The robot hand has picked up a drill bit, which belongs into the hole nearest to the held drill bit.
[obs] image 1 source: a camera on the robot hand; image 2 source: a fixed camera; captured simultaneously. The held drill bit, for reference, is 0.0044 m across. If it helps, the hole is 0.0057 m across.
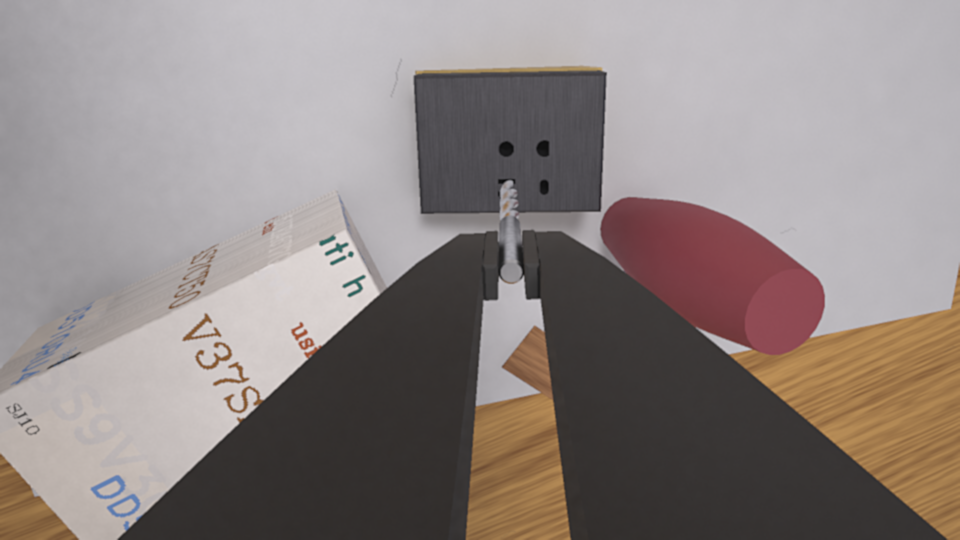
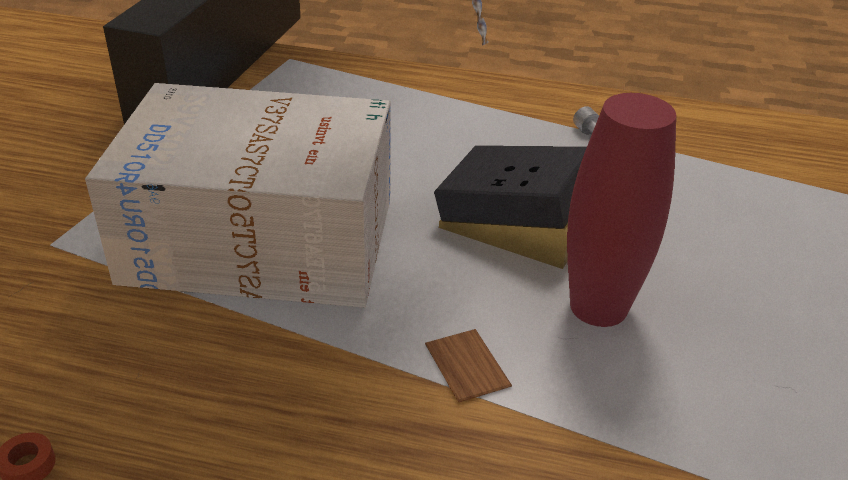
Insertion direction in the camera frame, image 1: [0.02, -0.34, 0.94]
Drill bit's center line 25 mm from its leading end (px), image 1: (509, 211)
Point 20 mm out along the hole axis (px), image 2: (502, 132)
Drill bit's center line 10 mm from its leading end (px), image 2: (480, 22)
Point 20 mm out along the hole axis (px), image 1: (506, 158)
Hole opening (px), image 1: (506, 149)

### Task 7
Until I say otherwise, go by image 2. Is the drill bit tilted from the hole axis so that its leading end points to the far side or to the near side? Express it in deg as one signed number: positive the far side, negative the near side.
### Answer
0
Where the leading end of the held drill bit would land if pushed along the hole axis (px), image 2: (510, 168)
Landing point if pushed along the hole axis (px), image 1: (507, 149)
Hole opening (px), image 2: (509, 168)
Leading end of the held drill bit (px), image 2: (485, 43)
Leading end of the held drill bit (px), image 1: (508, 188)
